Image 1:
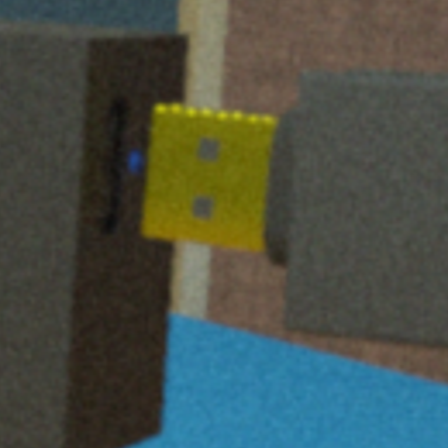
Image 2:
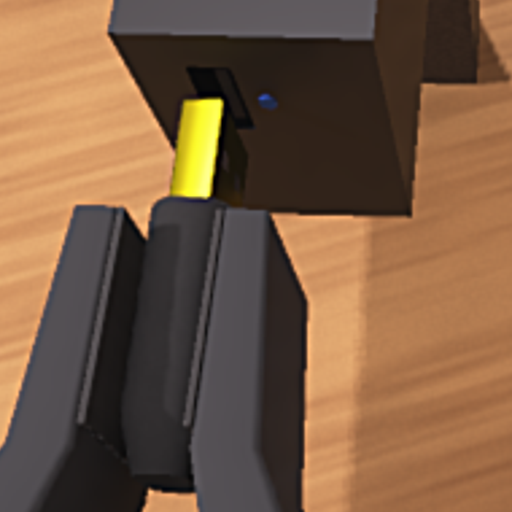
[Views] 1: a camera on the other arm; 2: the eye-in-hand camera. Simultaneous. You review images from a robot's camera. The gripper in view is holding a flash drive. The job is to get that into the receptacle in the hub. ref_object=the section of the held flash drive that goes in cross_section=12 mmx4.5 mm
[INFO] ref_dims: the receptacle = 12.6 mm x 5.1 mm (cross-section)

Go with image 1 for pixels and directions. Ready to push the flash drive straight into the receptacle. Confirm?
Yes. It's lined up and straight, so slide it straight in.
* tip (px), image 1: [154, 170]
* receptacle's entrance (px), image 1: [114, 166]
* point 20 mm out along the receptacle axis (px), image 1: [326, 186]
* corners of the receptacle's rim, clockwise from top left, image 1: [109, 99], [128, 97], [119, 232], [100, 236]
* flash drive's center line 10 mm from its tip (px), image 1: [259, 182]
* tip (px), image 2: [217, 128]
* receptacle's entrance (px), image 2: [221, 99]
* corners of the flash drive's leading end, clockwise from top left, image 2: [182, 98], [224, 99], [249, 155], [211, 154]
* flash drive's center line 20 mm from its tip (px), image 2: [194, 290]
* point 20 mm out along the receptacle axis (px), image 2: [198, 256]
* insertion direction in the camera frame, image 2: [0.02, -0.93, 0.37]
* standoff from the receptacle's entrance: 3.8 mm
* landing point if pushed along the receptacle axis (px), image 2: [221, 99]
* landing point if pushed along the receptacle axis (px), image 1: [114, 166]
